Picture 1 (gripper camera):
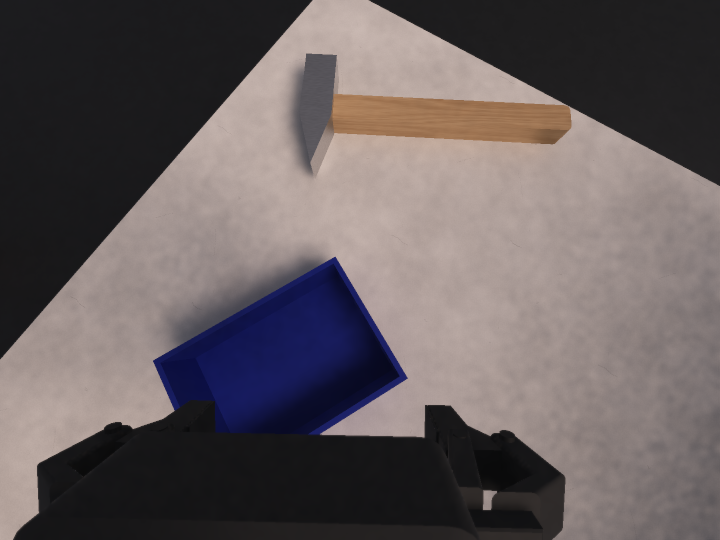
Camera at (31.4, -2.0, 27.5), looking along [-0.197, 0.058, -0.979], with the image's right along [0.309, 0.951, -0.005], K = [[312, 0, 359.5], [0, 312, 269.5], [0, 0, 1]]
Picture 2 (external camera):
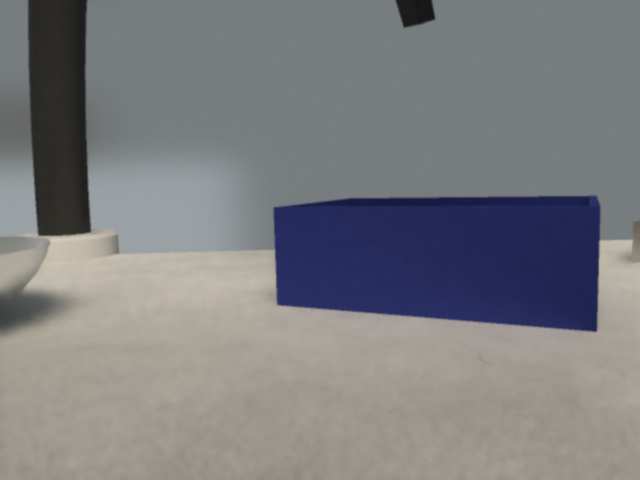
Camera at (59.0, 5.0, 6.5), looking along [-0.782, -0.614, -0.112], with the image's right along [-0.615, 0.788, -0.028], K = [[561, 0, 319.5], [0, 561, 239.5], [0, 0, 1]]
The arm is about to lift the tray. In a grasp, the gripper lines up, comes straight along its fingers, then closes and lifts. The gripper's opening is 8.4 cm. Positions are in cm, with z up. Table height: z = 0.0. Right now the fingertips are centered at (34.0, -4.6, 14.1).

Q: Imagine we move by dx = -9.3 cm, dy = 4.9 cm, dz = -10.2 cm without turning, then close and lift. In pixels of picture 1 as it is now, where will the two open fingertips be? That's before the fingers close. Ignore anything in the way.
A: (309, 242) and (416, 243)

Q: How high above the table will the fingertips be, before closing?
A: 3.9 cm

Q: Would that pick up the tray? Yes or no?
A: No
